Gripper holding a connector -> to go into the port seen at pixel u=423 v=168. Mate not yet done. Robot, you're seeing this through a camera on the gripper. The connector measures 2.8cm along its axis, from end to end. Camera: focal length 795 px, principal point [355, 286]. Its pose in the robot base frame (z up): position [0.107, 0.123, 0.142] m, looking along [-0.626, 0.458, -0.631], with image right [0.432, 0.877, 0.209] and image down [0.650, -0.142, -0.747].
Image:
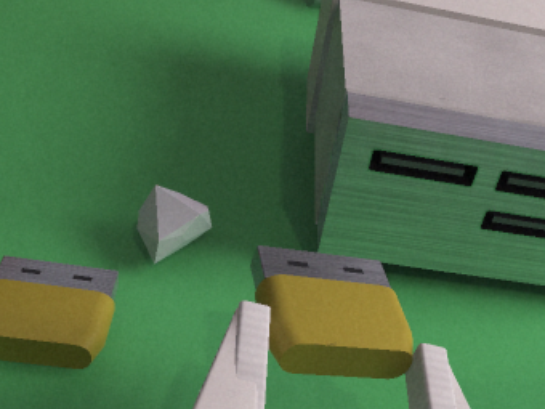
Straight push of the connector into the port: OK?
No. Swing the connector's rear end 11° to the left and 4° nearer to the camera, pivoting on its leading end. Roll it 8° anticlockwise, as seen from its rear end. Move the connector 27 mm to the right and 9 mm further from the camera. Then push it straight in.
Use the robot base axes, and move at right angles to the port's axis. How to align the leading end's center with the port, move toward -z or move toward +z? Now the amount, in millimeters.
0 mm
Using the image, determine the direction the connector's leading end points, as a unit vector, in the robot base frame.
[-0.98, 0.21, 0.00]
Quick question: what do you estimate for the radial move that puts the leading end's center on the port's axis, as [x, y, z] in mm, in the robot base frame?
[11.4, 25.8, -0.3]
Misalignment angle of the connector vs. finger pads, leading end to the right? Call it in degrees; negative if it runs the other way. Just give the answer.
-12
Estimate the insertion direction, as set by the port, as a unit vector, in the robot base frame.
[-0.92, 0.40, 0.00]
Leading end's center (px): [316, 263]
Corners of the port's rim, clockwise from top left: [373, 148], [478, 166], [471, 186], [367, 170]
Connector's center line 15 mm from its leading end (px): [332, 313]
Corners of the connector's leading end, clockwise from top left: [256, 244], [380, 259], [371, 280], [249, 266]
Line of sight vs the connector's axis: 43°
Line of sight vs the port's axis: 33°
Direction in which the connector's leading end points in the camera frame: [-0.24, -0.67, 0.70]
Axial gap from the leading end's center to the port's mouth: 45 mm
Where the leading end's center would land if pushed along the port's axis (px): [315, 149]
